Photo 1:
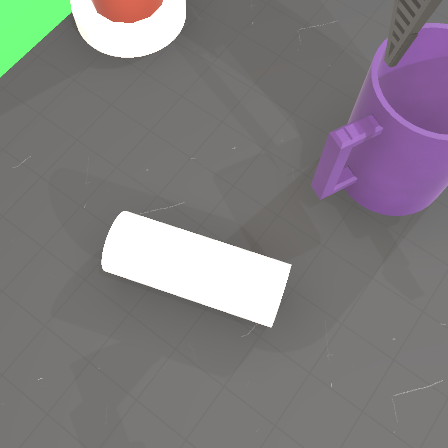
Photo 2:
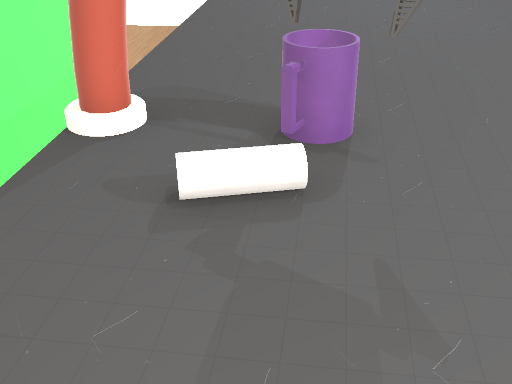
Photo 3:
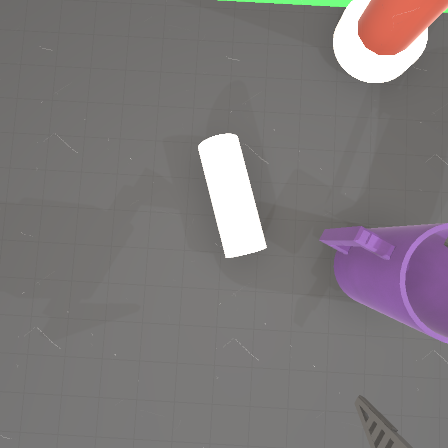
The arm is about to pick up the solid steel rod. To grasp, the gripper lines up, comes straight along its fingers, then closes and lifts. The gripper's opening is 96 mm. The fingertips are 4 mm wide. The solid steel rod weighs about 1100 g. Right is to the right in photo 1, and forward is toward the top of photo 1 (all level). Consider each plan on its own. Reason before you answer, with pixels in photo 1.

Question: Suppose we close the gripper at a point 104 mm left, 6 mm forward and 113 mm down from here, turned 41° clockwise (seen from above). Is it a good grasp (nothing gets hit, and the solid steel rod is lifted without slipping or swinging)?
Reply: Open fingertips: (206, 286) and (244, 160)
Their height above the table: 9 mm
Way in: a finger hits the solid steel rod at (221, 278).
Answer: No

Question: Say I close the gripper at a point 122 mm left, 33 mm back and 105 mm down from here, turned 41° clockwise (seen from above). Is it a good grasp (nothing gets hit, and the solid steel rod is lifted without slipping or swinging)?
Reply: Open fingertips: (174, 346) and (217, 205)
Their height above the table: 16 mm
Way in: clear.
The fingers overlap it by 25 mm from their tips.
Width at the pads: 40 mm
Once gripped, the pads press on it head-on.
Weight: about 1100 g
Center of mass: (197, 268)
The pads can hold that.
Answer: Yes.
